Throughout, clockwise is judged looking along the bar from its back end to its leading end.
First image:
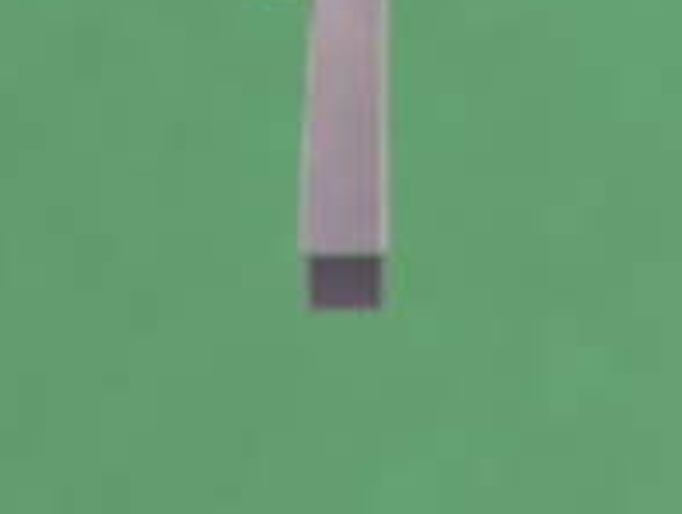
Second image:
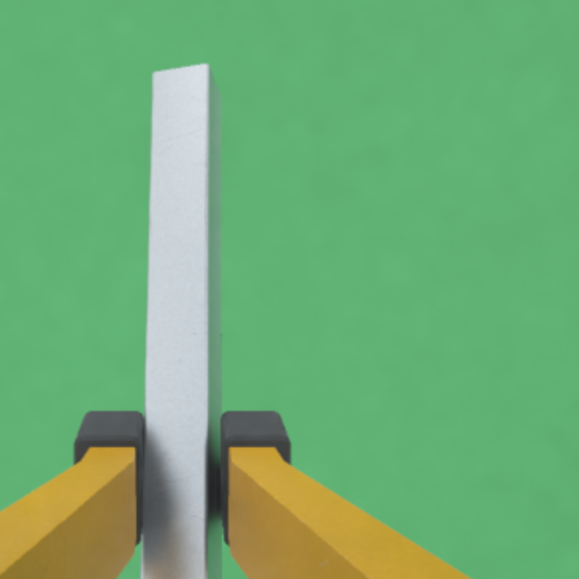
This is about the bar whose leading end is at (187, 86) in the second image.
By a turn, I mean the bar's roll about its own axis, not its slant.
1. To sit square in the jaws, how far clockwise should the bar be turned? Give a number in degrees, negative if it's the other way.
15
